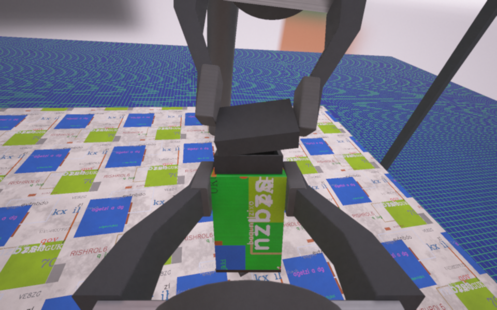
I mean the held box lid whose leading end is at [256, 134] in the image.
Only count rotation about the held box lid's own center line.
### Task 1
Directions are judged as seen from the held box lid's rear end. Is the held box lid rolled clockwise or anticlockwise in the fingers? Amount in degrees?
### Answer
Anticlockwise, 6.3 degrees
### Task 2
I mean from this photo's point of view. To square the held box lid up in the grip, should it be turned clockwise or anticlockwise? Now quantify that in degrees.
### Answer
Clockwise, 6.3 degrees
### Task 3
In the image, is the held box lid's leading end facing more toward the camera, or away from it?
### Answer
Away
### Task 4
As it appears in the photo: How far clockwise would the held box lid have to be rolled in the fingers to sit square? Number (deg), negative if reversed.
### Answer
+6.3
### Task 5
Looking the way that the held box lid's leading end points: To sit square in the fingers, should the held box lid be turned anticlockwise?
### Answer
No
